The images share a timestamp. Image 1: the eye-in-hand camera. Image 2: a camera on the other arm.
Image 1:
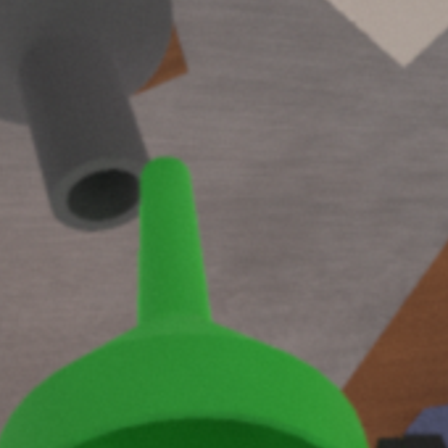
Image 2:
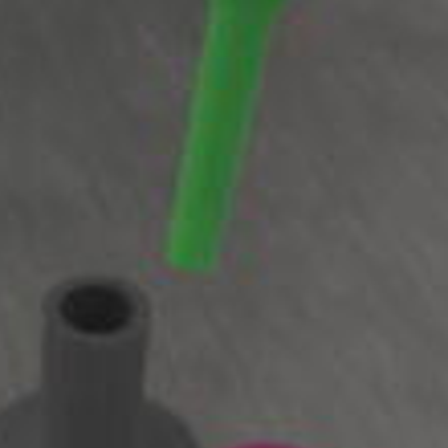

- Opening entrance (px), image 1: (104, 195)
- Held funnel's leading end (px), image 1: (165, 178)
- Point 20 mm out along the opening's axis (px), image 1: (135, 296)
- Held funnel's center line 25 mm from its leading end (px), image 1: (171, 275)
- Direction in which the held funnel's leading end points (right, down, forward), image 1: [-0.11, -0.59, 0.80]
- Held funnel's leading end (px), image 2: (189, 263)
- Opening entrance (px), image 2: (96, 309)
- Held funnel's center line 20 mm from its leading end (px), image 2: (216, 135)
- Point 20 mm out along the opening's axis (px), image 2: (102, 207)
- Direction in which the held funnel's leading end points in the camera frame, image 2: [-0.14, 0.92, 0.36]
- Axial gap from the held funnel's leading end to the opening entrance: 8.8 mm
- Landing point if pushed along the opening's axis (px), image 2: (184, 306)
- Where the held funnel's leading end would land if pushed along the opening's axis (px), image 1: (150, 135)

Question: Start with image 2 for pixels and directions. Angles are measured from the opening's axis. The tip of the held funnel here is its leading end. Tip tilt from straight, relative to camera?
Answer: 23° toward the camera.

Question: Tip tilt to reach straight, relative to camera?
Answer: 23° away from the camera.

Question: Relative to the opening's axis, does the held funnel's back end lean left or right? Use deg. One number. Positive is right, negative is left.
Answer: +6

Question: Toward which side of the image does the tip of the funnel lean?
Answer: Left
